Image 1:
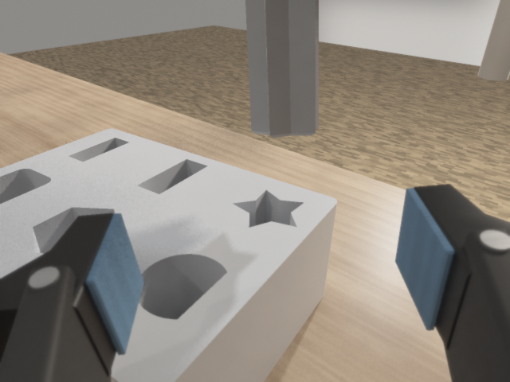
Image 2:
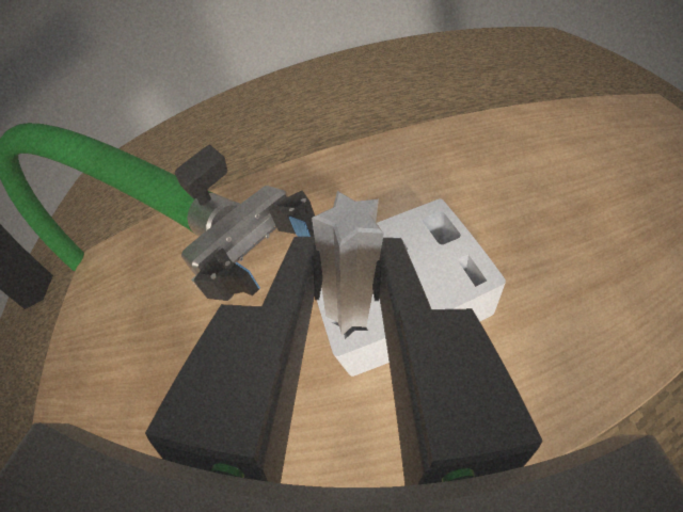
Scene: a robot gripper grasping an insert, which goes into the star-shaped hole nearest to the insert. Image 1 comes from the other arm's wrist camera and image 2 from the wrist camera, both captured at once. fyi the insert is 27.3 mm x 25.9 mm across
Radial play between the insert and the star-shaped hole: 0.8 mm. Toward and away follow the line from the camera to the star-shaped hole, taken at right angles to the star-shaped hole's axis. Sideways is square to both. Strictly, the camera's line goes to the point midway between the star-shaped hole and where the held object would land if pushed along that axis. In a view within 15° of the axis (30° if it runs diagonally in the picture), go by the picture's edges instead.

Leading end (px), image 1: [287, 133]
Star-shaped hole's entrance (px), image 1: [269, 209]
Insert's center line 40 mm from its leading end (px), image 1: [284, 23]
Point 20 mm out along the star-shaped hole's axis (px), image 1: [271, 164]
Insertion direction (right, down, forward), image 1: [-0.02, 0.86, 0.50]
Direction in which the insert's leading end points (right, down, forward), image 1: [0.04, 0.96, 0.27]
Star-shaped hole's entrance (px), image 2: [351, 321]
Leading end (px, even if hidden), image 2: [347, 316]
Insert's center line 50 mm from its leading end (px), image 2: [348, 280]
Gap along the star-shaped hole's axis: 28.9 mm
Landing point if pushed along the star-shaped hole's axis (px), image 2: [356, 333]
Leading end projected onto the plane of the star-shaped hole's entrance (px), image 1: [283, 197]

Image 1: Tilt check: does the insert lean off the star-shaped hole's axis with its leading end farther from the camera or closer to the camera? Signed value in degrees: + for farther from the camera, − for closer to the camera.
-14.1

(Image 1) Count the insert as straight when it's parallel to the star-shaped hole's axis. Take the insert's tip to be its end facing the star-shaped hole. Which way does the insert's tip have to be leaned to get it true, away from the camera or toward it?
Away

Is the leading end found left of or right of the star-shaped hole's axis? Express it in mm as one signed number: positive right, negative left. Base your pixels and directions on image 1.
5.3

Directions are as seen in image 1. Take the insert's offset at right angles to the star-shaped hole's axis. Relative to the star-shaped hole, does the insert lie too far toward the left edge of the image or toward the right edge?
It lies too far toward the right edge.

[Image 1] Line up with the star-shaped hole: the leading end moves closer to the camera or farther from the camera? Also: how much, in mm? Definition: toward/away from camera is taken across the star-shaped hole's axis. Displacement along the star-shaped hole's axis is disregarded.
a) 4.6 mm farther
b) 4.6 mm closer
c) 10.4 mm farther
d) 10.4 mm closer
d

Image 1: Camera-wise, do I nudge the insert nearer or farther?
nearer

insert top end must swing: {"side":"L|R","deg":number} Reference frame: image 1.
{"side":"R","deg":4.7}

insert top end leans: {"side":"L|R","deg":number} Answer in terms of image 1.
{"side":"L","deg":4.7}

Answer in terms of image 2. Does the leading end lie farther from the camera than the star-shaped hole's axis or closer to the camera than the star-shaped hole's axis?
Closer

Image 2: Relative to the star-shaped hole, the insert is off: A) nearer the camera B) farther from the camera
A
